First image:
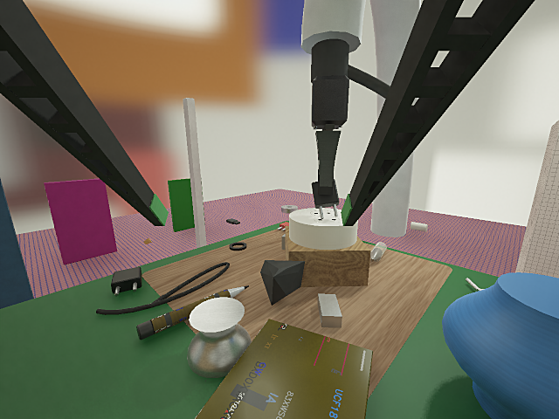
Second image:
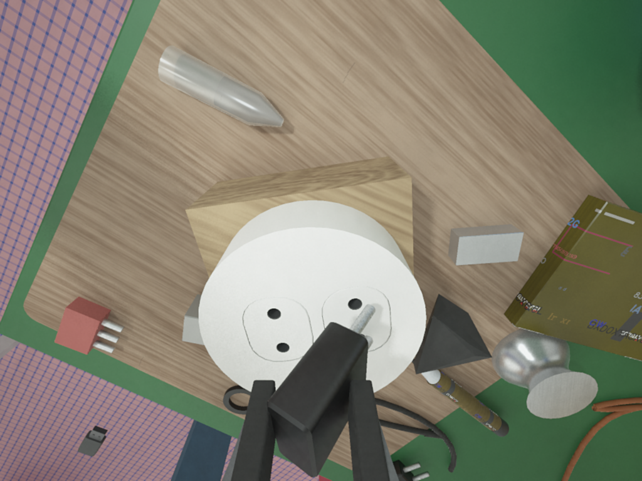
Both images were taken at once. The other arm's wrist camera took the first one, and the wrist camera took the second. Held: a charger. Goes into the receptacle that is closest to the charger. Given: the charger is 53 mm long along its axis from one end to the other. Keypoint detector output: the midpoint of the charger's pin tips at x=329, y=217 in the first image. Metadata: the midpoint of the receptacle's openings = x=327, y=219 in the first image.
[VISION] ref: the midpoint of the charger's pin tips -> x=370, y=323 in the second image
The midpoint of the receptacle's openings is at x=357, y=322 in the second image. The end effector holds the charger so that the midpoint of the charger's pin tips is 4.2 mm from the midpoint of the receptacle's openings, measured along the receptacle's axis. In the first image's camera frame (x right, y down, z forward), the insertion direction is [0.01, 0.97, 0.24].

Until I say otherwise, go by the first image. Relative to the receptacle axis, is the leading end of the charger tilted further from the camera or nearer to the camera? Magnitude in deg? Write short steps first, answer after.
If it were straight, the charger would be seen about 74° from end-on
It's seen about 107° from end-on
Its back end leans 107 - 74 = 33° further from the camera, so its leading end points nearer to the camera
=> Nearer, 33°
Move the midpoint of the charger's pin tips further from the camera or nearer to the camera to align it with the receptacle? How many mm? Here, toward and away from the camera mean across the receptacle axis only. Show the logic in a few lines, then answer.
The first image: leading end at x=329, y=217, receptacle at x=327, y=219
The second image: leading end at x=370, y=323, receptacle at x=357, y=322
Let g be the gap along the axis, d the offset away from the first image's camera, and s the offset to the right in the first image
s ≈ 3.0 mm
In the first image it looks 2.8 mm out along the axis: 0.96 g + 0.28 d = 2.8
In the second image it looks 5.1 mm across the axis (right is positive): -0.97 d + 0.25 s = 5.1
Solving: g = 4.2 mm, d = -4.5 mm
=> Further, 4.5 mm
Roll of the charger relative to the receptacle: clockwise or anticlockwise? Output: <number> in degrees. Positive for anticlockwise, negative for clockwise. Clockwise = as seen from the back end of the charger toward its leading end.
-8
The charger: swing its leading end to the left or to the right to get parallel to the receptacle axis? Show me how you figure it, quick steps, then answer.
Leading end at x=329, y=217
30 mm back along its center line: x=325, y=197
If it were straight, that would be at x=330, y=195
The difference has a component of 4.6 px to the left
At about 0.75 px/mm, that's 4.6 / 0.75 = 6.1 mm
Its back end leans asin(6.1 / 30) = 12° that way, so its leading end points to the right
=> Left
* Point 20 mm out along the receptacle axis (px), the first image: x=327, y=205
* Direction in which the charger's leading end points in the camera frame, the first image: [0.10, 0.93, -0.35]
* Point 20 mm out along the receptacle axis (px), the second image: x=363, y=358
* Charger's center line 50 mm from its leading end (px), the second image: x=297, y=435
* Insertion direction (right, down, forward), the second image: [0.00, -0.43, 0.91]
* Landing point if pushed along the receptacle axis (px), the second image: x=368, y=317
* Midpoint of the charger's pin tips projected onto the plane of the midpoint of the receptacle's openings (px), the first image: x=329, y=220
